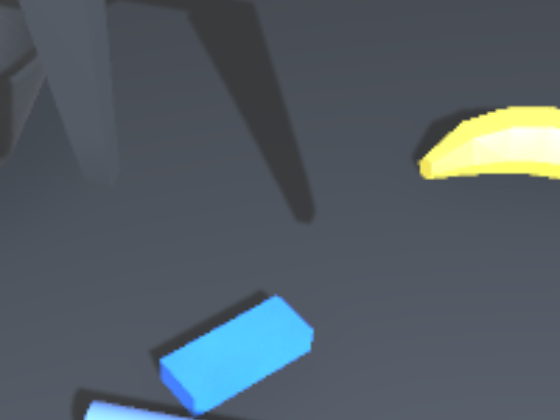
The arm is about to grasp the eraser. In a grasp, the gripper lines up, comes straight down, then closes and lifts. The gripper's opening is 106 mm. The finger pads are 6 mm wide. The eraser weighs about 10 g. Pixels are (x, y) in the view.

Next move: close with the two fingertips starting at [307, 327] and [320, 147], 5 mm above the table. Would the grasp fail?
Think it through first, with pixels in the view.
Way in: a finger hits the eraser at [302, 320].
Answer: Yes
